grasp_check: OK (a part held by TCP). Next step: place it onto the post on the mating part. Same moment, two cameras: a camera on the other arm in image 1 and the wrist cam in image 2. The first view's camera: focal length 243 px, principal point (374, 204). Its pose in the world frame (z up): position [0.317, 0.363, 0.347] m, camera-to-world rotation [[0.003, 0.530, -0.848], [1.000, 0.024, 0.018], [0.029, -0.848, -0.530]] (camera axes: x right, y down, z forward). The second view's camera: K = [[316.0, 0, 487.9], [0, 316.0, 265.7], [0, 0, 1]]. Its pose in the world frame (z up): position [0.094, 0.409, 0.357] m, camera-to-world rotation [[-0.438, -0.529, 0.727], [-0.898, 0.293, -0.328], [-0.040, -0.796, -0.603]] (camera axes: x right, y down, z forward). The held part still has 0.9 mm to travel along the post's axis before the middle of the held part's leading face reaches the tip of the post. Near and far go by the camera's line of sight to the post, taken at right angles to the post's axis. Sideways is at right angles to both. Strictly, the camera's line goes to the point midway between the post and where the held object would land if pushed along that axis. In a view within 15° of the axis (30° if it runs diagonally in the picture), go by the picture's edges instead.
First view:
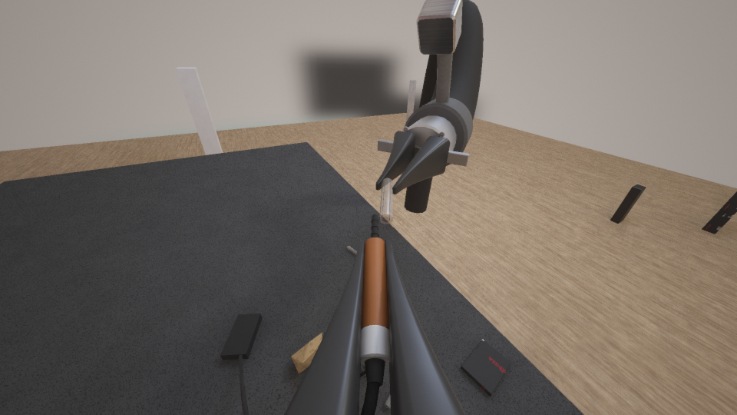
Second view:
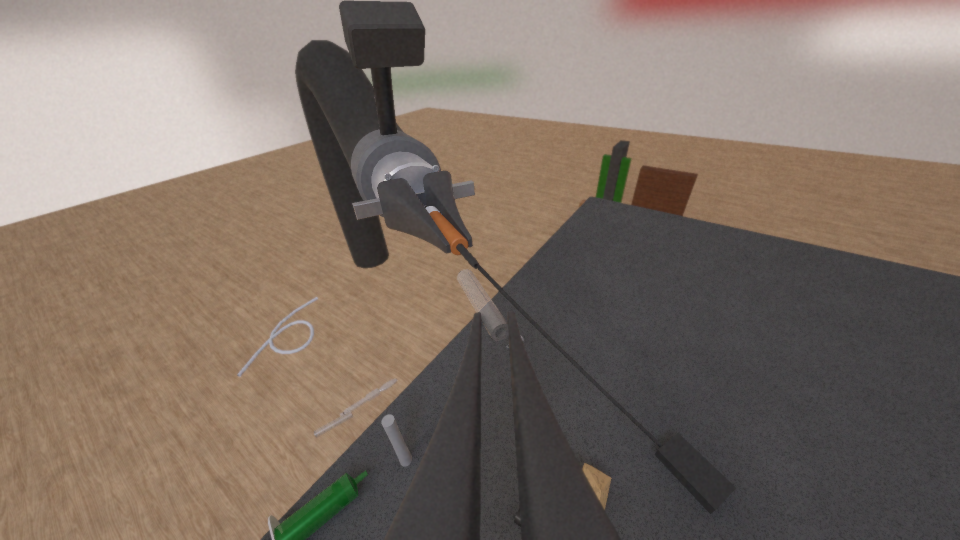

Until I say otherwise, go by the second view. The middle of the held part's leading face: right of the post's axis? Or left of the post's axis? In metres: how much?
0.0072 m left
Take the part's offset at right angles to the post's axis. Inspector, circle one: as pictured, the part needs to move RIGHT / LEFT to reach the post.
Right
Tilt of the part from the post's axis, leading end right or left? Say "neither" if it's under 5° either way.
neither
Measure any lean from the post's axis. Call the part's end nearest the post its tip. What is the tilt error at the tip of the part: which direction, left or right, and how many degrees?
Right, 3°
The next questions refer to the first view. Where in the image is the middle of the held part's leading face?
(386, 219)
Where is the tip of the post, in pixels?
(374, 216)
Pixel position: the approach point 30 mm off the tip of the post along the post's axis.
(374, 187)
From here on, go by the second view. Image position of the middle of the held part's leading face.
(464, 276)
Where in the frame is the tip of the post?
(476, 265)
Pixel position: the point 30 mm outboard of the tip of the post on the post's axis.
(507, 300)
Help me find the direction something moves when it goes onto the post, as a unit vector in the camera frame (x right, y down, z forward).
[-0.43, -0.46, 0.78]
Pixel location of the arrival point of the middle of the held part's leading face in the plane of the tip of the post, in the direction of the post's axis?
(464, 275)
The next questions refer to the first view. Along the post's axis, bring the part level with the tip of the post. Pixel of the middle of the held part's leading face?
(386, 220)
